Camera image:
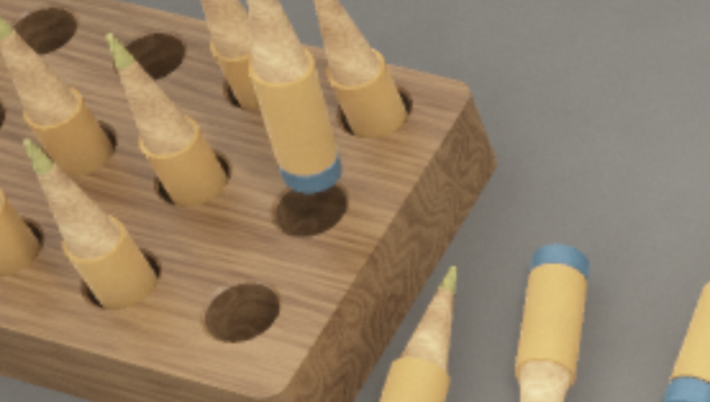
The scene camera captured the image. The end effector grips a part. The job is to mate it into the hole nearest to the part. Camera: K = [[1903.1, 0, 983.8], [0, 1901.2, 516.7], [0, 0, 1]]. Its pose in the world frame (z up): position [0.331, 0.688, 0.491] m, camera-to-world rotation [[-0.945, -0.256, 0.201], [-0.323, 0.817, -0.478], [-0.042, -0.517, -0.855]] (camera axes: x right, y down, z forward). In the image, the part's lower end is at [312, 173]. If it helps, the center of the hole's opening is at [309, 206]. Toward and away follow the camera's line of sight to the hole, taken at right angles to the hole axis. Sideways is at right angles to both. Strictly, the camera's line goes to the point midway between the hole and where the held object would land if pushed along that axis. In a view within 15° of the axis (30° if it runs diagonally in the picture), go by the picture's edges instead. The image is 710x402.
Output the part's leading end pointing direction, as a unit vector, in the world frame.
[0.12, 0.08, -0.99]
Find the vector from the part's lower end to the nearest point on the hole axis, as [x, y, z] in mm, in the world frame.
[0.9, 6.5, 0.0]
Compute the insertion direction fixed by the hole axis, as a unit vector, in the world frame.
[0.00, 0.00, -1.00]
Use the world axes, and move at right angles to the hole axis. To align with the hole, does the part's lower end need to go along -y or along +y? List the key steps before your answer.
Move right ≈ -5.5 mm, along [-0.66, -0.75, 0.00]
Move to the far side ≈ -3.6 mm, along [0.75, -0.66, 0.00]
y: -5.5 × -0.75 + -3.6 × -0.66 = 6.5 mm
=> +y
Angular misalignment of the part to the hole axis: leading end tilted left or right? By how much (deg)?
8° left
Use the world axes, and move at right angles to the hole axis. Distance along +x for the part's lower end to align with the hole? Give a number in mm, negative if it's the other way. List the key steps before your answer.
Move right ≈ -5.5 mm, along [-0.66, -0.75, 0.00]
Move to the far side ≈ -3.6 mm, along [0.75, -0.66, 0.00]
x: -5.5 × -0.66 + -3.6 × 0.75 = 0.9 mm
=> 0.9
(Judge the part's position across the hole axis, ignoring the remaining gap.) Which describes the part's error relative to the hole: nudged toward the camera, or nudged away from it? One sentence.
It's nudged away from the camera.
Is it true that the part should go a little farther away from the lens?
No
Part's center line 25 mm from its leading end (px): [296, 116]
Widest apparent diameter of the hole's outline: 74 px
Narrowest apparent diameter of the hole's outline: 52 px
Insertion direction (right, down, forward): [0.04, 0.52, 0.86]
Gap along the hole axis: 9.0 mm
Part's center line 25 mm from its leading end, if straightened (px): [284, 118]
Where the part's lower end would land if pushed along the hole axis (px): [322, 192]
